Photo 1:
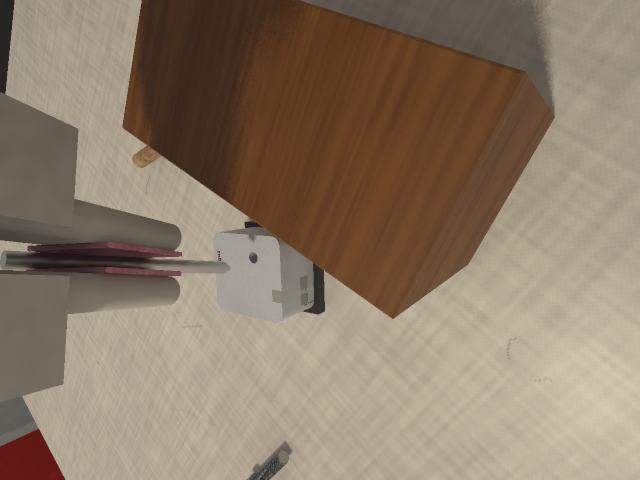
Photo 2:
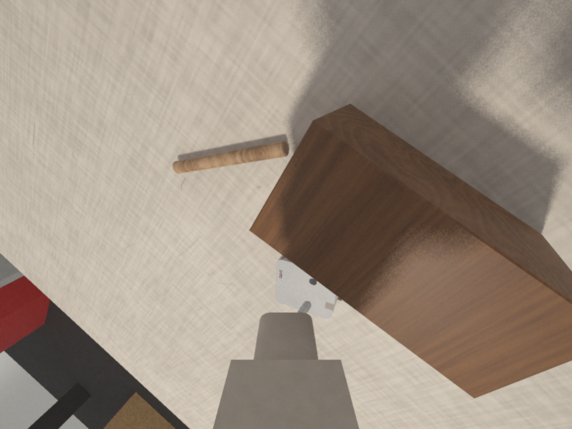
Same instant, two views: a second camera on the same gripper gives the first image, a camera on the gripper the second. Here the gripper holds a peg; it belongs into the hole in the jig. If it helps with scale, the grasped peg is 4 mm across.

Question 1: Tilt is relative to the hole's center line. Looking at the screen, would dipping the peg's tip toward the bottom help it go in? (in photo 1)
No
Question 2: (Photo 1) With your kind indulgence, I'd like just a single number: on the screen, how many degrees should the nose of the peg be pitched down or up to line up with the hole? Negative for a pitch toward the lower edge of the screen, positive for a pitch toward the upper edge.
+13°
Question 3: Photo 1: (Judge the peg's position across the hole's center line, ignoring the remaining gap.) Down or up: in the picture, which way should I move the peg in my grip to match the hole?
up
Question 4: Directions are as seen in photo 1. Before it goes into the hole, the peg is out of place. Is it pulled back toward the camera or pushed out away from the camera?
Pulled back
